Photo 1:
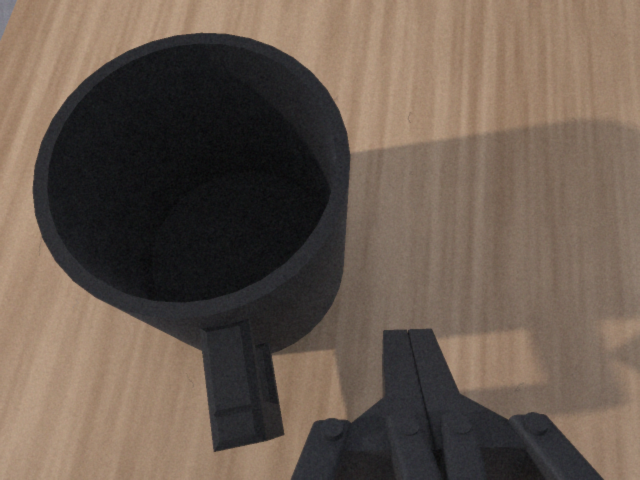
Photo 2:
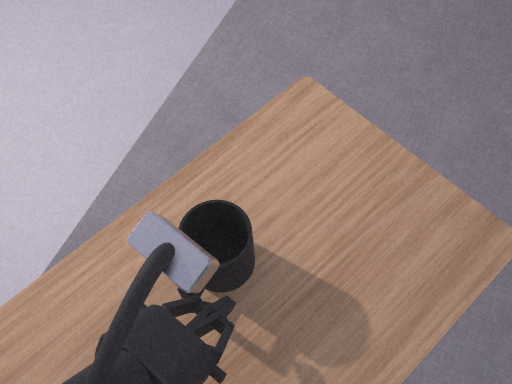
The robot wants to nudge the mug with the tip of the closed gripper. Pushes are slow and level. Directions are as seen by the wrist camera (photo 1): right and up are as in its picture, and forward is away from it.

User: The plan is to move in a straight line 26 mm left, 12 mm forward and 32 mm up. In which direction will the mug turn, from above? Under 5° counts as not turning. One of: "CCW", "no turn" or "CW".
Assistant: CCW

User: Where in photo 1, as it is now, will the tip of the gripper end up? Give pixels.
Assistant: (308, 225)

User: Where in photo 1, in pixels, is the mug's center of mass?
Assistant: (231, 244)
